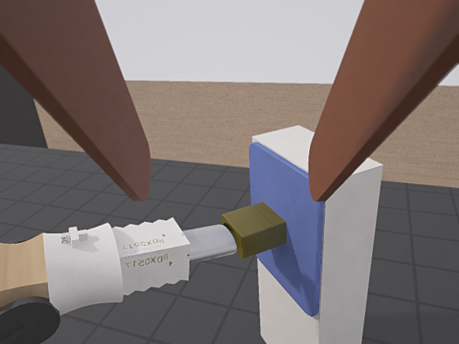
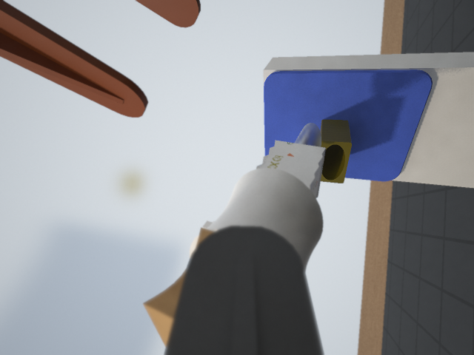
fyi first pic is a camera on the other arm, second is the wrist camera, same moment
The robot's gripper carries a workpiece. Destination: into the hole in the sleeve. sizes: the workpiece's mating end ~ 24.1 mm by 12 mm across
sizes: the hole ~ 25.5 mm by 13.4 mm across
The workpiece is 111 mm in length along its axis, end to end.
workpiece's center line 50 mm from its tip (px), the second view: (282, 199)
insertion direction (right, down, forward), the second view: [0.28, -0.58, 0.76]
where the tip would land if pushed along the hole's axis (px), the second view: (311, 133)

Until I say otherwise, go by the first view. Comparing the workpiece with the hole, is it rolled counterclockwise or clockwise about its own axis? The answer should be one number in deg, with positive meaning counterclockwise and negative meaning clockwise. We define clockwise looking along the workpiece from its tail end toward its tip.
-1
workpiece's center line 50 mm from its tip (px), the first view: (136, 256)

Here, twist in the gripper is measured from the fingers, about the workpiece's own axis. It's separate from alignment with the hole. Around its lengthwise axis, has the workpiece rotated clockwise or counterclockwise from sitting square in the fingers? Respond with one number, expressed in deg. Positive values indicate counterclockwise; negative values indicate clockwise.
3
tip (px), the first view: (227, 238)
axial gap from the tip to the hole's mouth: 10.8 mm
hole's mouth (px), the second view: (332, 163)

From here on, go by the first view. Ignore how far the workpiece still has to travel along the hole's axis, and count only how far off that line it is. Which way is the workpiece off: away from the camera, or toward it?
toward

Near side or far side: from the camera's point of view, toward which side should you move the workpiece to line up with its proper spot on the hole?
Far side
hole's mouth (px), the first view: (231, 236)
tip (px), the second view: (310, 142)
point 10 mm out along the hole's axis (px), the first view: (217, 241)

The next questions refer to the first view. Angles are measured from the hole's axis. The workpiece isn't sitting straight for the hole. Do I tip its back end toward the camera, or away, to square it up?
Away

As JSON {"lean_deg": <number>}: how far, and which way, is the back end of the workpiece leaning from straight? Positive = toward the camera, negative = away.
{"lean_deg": 6}
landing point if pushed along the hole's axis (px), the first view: (244, 232)
